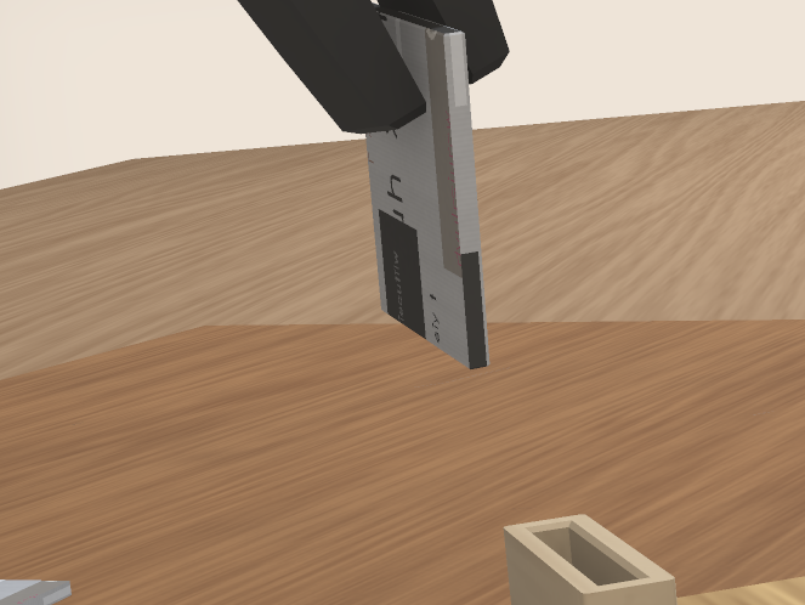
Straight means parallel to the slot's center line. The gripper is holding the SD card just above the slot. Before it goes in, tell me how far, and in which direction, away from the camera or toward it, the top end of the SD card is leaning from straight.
9 degrees, toward the camera
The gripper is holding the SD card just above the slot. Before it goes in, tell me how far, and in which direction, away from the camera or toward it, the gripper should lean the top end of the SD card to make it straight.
9 degrees, away from the camera
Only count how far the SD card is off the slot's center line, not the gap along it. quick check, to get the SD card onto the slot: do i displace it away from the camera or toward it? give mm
toward the camera, 5.7 mm
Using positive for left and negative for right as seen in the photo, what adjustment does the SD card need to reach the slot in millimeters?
-12.7 mm
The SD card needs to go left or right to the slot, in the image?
Right
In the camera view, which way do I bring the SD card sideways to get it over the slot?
To the right
